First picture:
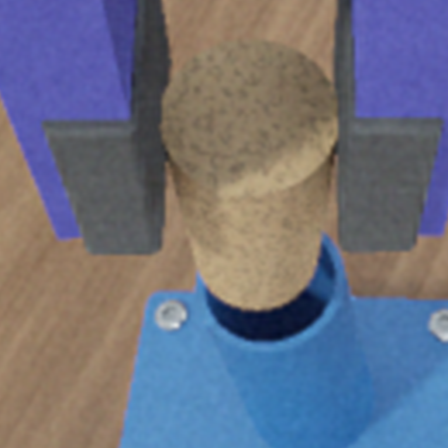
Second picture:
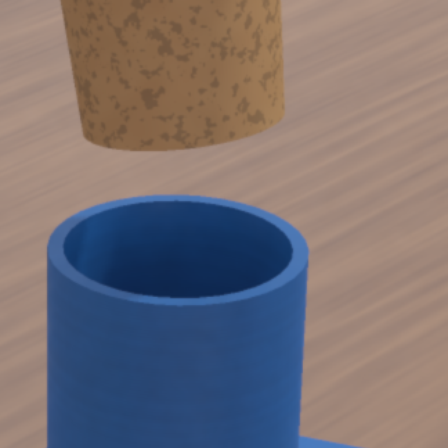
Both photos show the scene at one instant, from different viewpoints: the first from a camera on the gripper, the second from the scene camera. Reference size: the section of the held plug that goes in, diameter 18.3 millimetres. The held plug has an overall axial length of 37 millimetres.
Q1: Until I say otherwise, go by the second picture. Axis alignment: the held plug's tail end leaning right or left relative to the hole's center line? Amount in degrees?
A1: Left, 7.2°
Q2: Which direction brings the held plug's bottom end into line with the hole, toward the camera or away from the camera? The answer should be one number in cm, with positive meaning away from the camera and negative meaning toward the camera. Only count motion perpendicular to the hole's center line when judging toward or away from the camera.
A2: -0.09
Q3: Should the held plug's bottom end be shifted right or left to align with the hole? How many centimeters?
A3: Left, 0.02 cm
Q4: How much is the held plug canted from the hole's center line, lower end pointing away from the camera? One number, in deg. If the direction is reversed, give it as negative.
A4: -7.0
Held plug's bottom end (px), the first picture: (257, 251)
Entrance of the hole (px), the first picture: (269, 281)
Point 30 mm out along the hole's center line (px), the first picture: (230, 170)
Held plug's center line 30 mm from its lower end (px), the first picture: (251, 146)
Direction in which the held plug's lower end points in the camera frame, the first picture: [-0.02, 0.48, 0.88]
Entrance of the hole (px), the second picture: (177, 247)
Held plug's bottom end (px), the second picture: (183, 121)
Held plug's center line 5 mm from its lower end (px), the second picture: (177, 61)
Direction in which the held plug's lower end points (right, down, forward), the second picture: [0.12, 0.93, 0.35]
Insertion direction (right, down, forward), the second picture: [0.00, 0.89, 0.47]
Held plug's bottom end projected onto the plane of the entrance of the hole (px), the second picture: (180, 242)
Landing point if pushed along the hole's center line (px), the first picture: (269, 287)
